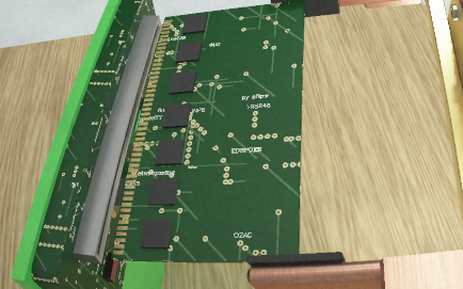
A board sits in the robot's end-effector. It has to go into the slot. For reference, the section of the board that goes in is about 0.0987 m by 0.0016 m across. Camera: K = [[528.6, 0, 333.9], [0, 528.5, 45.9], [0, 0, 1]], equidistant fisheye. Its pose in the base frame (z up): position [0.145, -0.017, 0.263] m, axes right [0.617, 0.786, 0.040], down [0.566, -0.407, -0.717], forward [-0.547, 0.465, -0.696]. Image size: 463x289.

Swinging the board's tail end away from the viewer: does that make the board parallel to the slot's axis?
Yes
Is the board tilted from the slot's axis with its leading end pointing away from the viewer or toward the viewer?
Away
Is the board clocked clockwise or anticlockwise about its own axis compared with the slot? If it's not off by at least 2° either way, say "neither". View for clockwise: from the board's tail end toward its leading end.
Anticlockwise
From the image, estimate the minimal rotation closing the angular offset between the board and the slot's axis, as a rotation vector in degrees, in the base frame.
[-8, 6, 1]
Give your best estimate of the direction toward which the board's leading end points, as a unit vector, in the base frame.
[-0.60, -0.78, -0.18]
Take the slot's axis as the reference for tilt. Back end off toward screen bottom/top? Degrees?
Toward screen top, 5°
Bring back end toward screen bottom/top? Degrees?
Toward screen bottom, 5°
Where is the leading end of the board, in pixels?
(139, 122)
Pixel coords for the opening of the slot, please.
(131, 121)
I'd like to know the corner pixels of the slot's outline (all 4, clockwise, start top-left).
(158, 25), (159, 29), (101, 249), (99, 246)
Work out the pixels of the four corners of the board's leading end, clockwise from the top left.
(163, 21), (164, 24), (114, 252), (112, 250)
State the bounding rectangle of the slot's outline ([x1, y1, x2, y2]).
[99, 25, 159, 249]
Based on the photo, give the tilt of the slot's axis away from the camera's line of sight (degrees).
71
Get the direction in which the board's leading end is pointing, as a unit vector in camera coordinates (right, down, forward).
[-0.99, 0.10, 0.09]
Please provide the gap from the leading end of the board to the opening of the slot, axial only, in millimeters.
3.0
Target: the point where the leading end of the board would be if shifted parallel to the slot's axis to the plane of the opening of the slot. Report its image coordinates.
(131, 121)
